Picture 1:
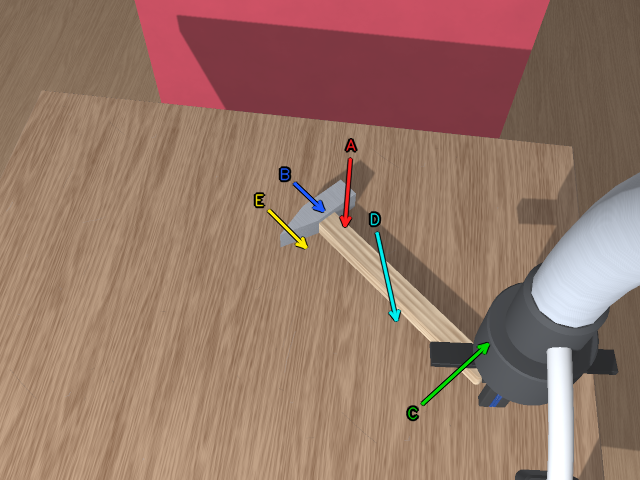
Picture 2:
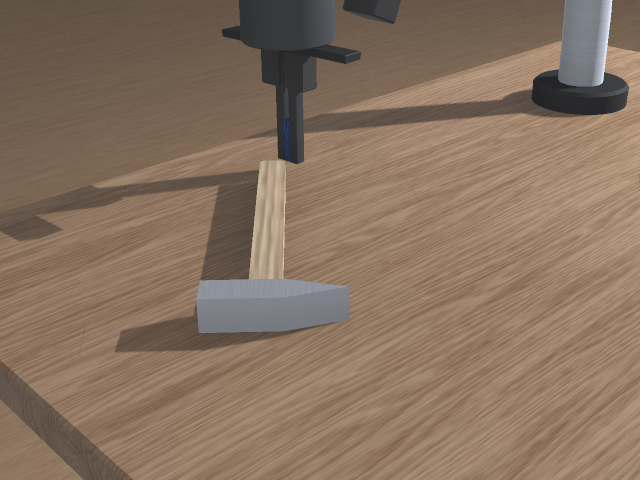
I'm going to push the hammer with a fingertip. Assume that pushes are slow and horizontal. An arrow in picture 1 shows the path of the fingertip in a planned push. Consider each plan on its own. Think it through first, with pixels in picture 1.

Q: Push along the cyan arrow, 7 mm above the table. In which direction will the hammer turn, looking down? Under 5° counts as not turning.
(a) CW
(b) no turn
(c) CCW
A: Center of mass: (331, 222)
Path: (377, 233) to (396, 319)
Looking along the push, its line passes 41 mm left of the center of mass.
Pushing on the left turns it clockwise.
Answer: a

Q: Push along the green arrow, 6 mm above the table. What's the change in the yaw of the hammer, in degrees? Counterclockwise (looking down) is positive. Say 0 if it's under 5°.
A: Center of mass: (331, 222)
Path: (422, 403) to (487, 344)
Looking along the push, its line passes 178 mm right of the center of mass.
Pushing on the right turns it counterclockwise.
Answer: 13
